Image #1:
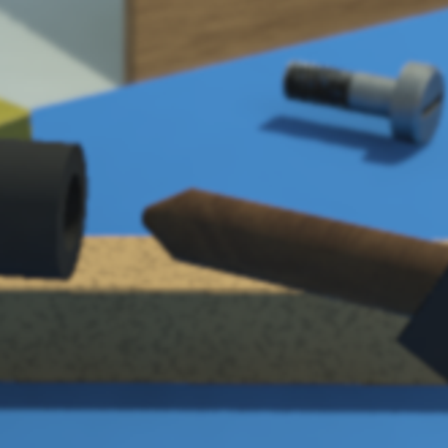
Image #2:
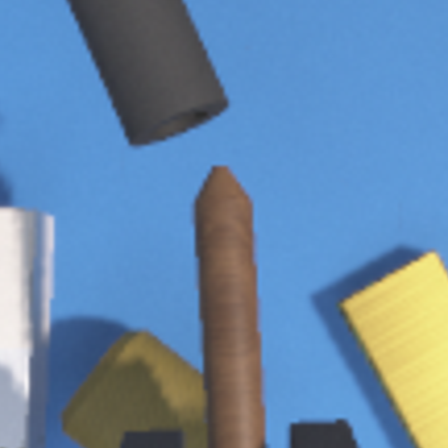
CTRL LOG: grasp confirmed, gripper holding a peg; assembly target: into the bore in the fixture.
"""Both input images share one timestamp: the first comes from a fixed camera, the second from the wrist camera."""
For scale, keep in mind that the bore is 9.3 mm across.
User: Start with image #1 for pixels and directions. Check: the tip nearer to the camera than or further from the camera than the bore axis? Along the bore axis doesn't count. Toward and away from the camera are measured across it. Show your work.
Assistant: Image #1: tip at (145, 215), bore at (72, 211)
Image #2: tip at (219, 167), bore at (179, 124)
Let g be the gap along the axis, d the offset away from image #1's camera, and s the offset downward in image #1
s ≈ -0.1 mm
In image #1 it looks 8.7 mm out along the axis: 0.98 g + 0.21 d = 8.7
In image #2 it looks 3.1 mm across the axis (right is positive): 0.89 d - 0.46 s = 3.1
Solving: g = 8.1 mm, d = 3.4 mm
Answer: Further

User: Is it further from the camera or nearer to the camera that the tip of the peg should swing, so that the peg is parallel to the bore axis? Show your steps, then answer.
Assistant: If it were straight, the peg would be seen about 80° from end-on
It's seen about 64° from end-on
Its tail end leans 80 - 64 = 16° nearer to the camera, so its tip points further from the camera
Answer: Nearer

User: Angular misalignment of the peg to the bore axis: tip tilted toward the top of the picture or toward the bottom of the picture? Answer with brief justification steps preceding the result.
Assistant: Tip at (145, 215)
30 mm back along its center line: (374, 268)
If it were straight, that would be at (393, 231)
The difference has a component of 37.3 px toward the bottom of the picture
At about 8.63 px/mm, that's 37.3 / 8.63 = 4.3 mm
Its tail end leans asin(4.3 / 30) = 8° that way, so its tip points toward the top of the picture
Answer: Up
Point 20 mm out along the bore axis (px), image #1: (239, 222)
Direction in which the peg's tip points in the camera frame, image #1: [-0.91, -0.16, 0.37]
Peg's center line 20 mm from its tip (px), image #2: (228, 297)
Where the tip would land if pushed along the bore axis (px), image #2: (198, 118)
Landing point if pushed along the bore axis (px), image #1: (78, 211)

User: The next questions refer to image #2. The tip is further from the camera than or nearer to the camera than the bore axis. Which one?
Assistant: Further

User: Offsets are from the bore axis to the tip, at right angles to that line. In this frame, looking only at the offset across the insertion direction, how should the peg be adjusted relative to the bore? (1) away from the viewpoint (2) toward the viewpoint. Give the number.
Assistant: 2
